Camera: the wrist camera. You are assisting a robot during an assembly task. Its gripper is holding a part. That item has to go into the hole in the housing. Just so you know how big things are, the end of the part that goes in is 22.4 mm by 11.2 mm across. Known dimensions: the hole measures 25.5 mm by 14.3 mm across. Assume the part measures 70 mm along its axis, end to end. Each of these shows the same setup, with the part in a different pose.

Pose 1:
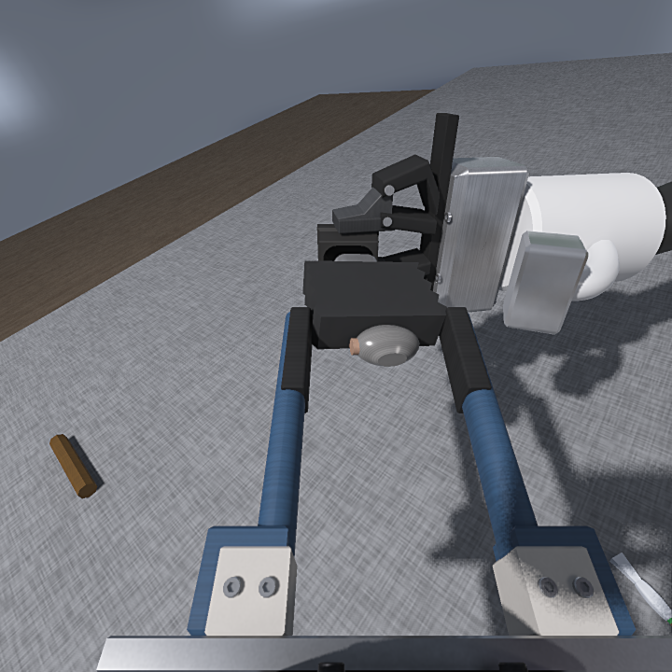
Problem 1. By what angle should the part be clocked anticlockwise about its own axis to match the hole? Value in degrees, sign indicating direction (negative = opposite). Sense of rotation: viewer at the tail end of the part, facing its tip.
6
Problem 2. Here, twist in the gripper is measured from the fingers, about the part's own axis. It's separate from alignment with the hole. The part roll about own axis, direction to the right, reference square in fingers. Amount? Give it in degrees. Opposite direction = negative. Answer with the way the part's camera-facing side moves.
6
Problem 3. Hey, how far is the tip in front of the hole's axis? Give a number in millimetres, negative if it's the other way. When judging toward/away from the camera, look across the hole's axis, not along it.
-1.7
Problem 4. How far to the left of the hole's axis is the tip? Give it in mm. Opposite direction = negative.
-3.2
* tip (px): (355, 263)
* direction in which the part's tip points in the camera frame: [-0.17, -0.64, 0.75]

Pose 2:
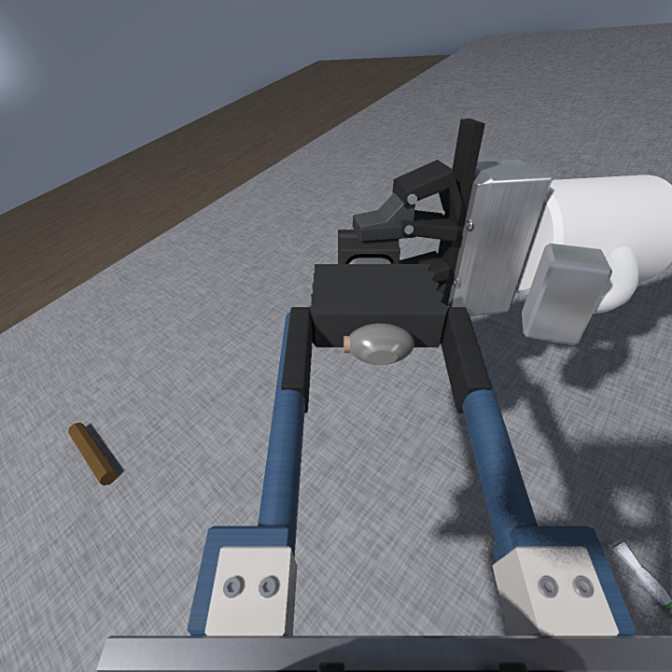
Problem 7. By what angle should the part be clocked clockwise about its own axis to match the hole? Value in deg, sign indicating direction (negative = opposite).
0
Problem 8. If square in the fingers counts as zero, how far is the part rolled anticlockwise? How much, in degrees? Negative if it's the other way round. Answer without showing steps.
0
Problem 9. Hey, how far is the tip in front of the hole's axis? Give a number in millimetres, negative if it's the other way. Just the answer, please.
0.0
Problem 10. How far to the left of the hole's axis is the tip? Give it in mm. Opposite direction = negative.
0.0
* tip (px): (369, 267)
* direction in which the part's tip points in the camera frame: [0.00, -0.60, 0.80]

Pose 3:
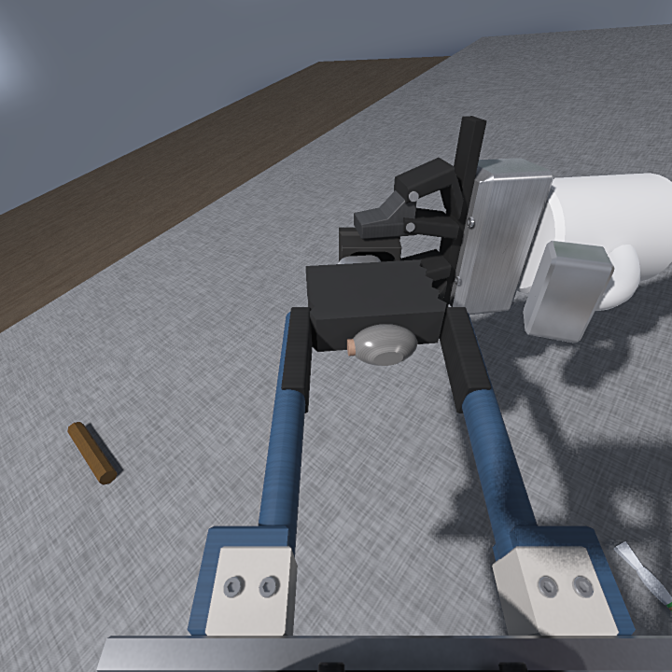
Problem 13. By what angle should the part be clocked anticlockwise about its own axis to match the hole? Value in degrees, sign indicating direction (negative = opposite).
0
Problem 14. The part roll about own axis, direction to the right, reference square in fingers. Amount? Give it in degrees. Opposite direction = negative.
0
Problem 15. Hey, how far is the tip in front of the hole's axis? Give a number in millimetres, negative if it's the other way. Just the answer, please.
1.1
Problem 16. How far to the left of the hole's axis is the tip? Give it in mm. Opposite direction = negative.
6.0
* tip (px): (358, 265)
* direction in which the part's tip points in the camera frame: [-0.11, -0.63, 0.77]
